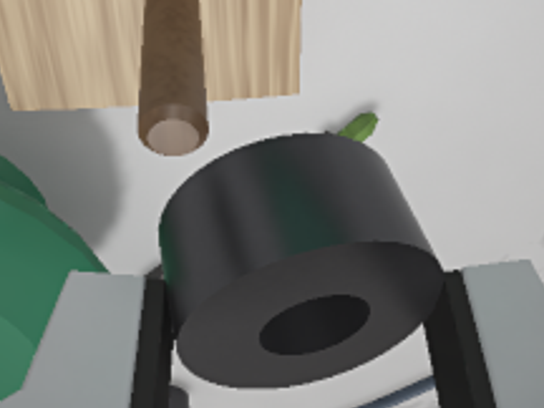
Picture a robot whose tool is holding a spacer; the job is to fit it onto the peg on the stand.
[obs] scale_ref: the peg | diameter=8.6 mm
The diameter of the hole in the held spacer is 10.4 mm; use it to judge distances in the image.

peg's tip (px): (173, 138)
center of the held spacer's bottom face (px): (279, 219)
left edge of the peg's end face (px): (147, 140)
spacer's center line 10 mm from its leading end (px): (305, 296)
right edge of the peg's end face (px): (198, 136)
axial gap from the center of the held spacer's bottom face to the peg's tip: 13.9 mm
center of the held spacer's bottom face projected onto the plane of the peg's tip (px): (263, 130)
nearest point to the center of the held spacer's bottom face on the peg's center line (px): (175, 229)
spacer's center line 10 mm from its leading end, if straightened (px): (293, 298)
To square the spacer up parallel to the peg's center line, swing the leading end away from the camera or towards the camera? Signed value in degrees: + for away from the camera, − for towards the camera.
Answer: 0
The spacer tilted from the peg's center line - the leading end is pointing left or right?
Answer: left
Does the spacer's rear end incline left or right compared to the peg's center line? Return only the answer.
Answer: right
